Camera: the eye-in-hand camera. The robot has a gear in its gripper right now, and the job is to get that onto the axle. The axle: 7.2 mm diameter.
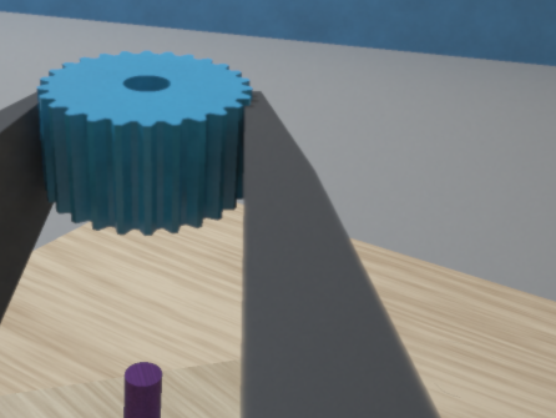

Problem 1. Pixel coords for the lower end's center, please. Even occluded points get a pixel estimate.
(147, 182)
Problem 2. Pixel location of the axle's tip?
(143, 373)
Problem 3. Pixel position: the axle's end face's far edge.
(143, 361)
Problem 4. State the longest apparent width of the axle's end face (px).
38
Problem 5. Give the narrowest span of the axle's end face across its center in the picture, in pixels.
24
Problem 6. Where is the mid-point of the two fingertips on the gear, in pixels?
(153, 134)
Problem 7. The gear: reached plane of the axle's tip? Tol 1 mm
no
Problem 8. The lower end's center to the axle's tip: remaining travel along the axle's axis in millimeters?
40 mm
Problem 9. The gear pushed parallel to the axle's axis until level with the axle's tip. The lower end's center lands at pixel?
(142, 373)
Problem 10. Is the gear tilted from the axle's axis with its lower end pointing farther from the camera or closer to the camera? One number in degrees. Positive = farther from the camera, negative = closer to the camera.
5
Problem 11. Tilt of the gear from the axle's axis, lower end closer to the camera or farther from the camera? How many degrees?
5 degrees farther
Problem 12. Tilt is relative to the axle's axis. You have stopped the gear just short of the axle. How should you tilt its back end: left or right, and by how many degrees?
Right, 2°
